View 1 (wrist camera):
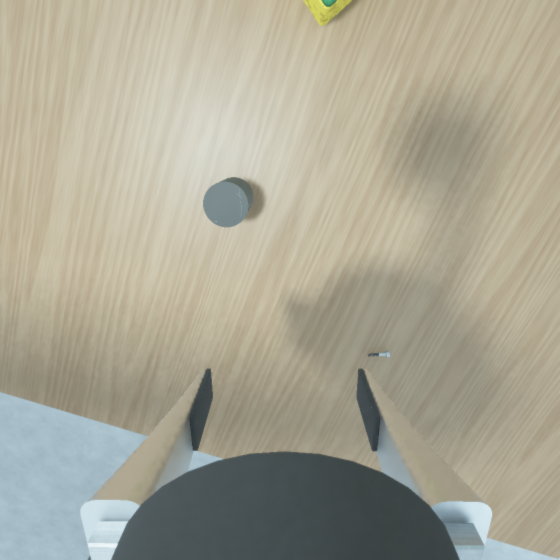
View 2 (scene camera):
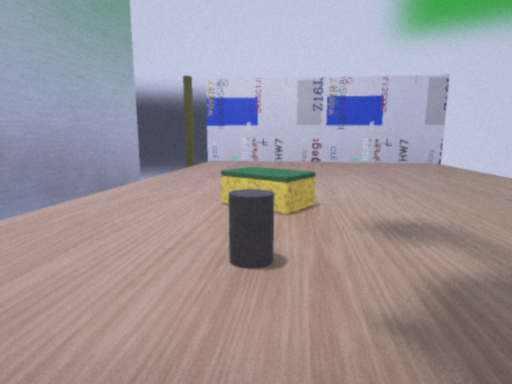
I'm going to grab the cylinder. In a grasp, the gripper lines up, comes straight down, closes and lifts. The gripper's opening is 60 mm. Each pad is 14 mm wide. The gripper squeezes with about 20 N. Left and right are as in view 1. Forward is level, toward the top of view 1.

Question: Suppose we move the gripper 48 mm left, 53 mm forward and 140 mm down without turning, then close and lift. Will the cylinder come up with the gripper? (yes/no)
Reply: yes

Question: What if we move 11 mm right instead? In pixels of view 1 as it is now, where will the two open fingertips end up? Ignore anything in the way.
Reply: (239, 382) and (384, 383)
